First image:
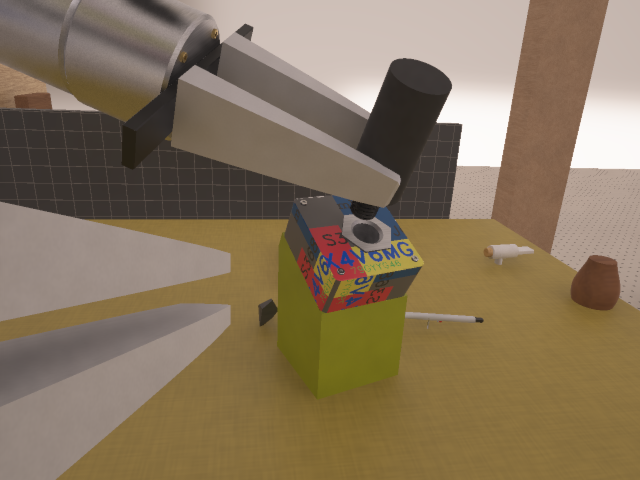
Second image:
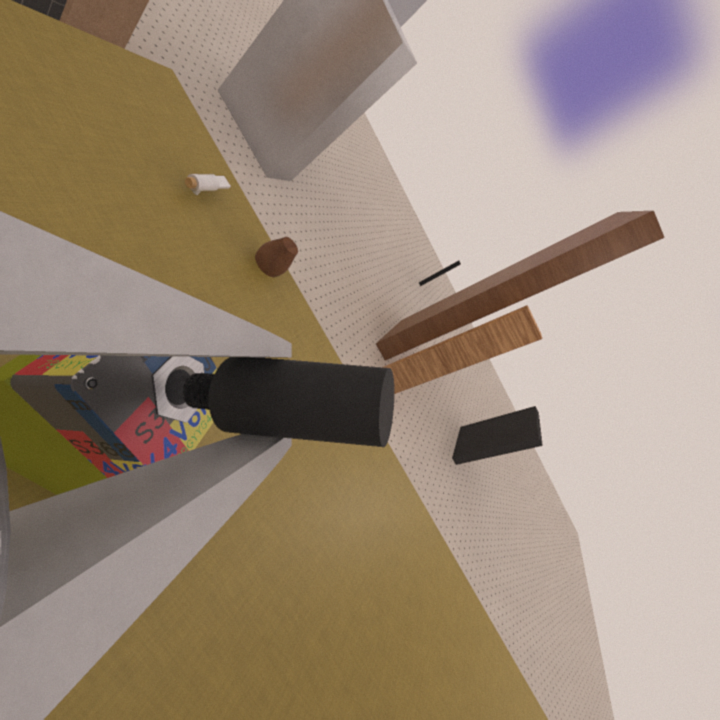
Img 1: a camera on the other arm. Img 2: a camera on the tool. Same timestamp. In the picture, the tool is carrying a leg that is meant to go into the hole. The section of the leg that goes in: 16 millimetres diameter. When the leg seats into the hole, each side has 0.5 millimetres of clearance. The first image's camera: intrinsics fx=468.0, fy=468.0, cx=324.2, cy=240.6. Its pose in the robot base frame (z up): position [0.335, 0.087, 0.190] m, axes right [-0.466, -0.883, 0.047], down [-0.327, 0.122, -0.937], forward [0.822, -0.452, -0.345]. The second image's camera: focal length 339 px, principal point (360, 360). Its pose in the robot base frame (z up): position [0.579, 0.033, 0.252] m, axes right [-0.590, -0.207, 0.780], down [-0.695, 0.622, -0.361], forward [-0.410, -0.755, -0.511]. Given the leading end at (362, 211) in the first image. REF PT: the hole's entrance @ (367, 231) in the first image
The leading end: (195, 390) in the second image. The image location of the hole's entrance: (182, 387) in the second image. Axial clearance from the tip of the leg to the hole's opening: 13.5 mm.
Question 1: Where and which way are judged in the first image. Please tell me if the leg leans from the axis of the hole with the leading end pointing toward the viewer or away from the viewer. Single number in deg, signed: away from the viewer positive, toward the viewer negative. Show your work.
If it were straight, the leg would be seen about 52° from end-on
It's seen about 49° from end-on
Its back end leans 52 - 49 = 3° toward the viewer, so its leading end points away from the viewer
Answer: 3
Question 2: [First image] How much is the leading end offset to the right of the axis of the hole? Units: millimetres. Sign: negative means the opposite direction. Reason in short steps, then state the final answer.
Leading end at (362, 211), hole at (367, 231)
Gap along the axis ≈ 13.5 mm
Pushed straight in, it lands at (355, 227)
Its miss has a component of 12.0 px to the left
Scale that way ≈ 1.69 px/mm
Offset = 12.0 / 1.69 = 7.1 mm
Answer: -7.1
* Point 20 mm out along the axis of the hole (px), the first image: (378, 206)
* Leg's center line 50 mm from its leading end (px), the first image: (393, 141)
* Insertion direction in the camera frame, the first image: [-0.26, 0.68, 0.69]
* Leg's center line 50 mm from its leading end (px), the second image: (299, 399)
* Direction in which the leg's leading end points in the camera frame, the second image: [-0.96, -0.05, 0.27]
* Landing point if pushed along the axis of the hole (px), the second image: (170, 389)
